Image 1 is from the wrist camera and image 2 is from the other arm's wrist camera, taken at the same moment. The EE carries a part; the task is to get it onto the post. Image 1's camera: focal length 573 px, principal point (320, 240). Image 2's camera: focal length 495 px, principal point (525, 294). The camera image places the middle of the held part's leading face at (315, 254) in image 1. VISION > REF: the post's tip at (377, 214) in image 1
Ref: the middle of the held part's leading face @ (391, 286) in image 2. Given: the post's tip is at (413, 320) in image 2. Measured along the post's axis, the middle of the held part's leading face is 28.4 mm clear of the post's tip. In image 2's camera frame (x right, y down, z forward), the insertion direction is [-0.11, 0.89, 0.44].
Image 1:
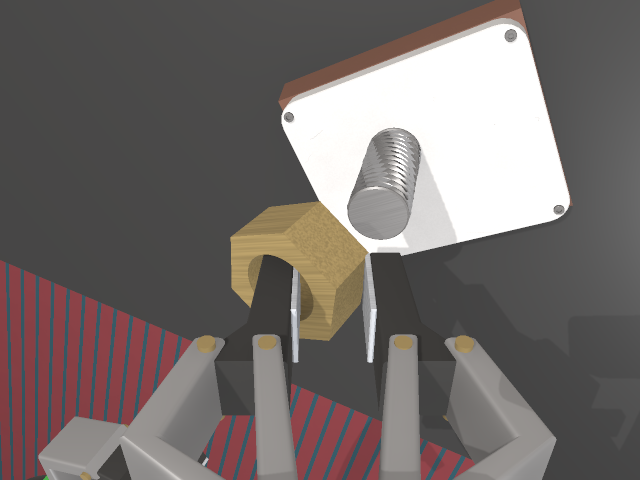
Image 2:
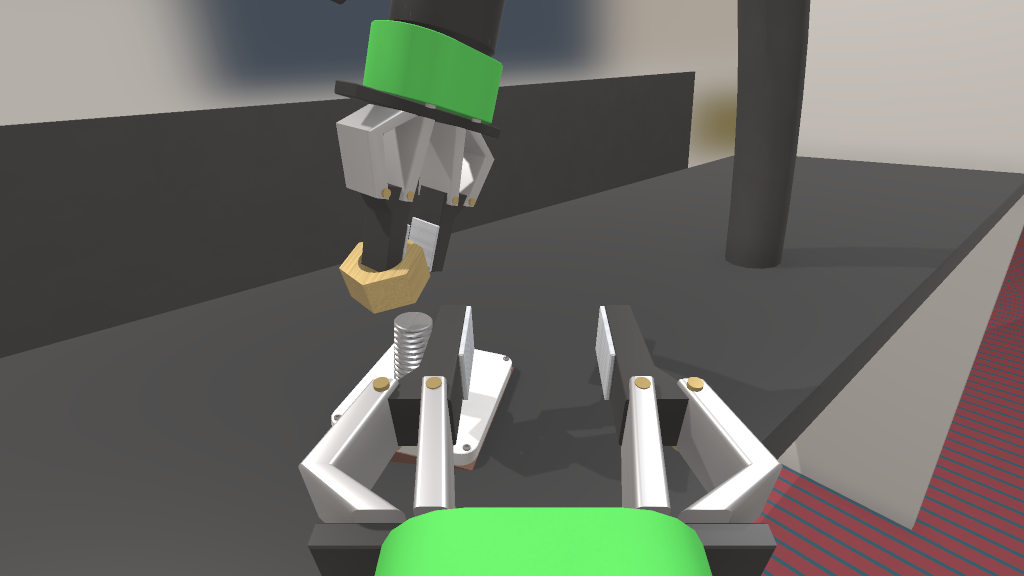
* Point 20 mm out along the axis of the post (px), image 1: (369, 245)
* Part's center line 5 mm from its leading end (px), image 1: (307, 262)
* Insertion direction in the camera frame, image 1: [0.22, -0.56, 0.80]
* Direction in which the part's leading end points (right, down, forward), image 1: [0.53, -0.50, 0.68]
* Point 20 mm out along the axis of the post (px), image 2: (413, 290)
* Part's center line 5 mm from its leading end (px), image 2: (389, 279)
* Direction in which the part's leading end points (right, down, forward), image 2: [0.08, 0.74, 0.67]
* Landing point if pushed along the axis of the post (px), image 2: (392, 330)
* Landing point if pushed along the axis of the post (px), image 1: (332, 210)
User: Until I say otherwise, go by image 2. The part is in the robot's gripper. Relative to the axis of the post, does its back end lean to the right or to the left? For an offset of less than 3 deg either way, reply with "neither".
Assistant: Left
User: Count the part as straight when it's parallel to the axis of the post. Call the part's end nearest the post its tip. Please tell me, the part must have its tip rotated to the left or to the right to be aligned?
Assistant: To the left.
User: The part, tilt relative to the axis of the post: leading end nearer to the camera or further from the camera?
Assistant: Further
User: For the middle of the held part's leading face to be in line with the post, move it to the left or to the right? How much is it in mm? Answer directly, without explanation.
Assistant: Right, 12.5 mm
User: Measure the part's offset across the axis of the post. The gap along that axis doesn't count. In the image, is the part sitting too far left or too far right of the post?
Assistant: Left
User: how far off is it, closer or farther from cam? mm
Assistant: closer, 11.5 mm
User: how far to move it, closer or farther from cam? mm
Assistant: farther, 11.5 mm
